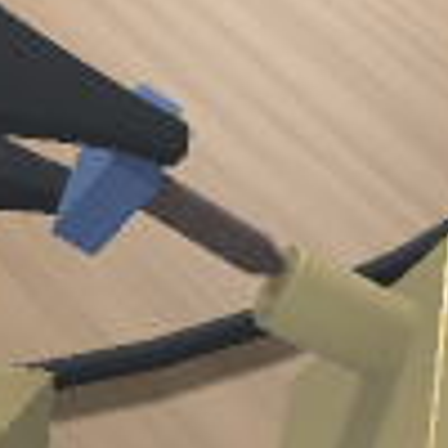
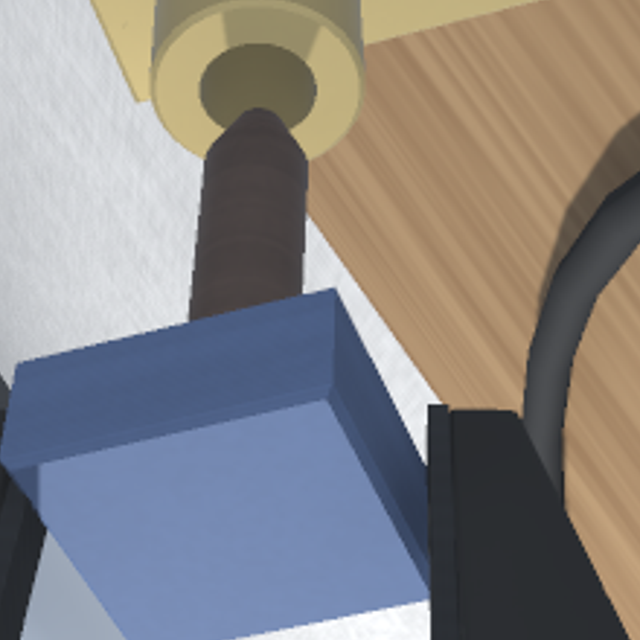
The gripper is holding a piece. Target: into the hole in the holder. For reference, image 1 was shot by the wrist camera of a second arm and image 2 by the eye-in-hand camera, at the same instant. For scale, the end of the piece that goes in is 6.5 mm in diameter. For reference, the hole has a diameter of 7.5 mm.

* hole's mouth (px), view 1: [276, 283]
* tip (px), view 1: [279, 268]
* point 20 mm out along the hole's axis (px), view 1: [159, 224]
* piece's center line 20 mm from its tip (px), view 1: [168, 201]
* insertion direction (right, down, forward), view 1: [0.83, 0.44, 0.34]
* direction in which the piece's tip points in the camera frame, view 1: [0.79, 0.50, 0.36]
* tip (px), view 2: [259, 125]
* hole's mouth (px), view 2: [258, 91]
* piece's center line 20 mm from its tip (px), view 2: [242, 356]
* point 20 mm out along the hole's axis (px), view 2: [257, 305]
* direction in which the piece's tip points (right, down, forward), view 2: [0.00, -0.65, 0.76]
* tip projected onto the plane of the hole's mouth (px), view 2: [259, 123]
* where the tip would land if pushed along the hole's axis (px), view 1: [281, 269]
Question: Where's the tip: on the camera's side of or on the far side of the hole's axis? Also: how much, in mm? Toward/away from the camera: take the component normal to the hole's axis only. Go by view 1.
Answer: 1 mm to the far side
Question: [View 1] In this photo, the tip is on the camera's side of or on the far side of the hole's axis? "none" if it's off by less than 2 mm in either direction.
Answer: none
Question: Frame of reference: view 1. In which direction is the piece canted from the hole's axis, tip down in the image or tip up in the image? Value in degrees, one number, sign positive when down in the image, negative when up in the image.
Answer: +4
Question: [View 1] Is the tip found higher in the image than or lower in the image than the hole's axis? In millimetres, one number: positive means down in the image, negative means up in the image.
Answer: -2
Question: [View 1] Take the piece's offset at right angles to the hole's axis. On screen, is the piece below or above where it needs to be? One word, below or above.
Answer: above
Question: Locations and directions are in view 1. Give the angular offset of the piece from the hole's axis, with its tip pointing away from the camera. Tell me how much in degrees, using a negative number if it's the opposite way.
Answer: +1
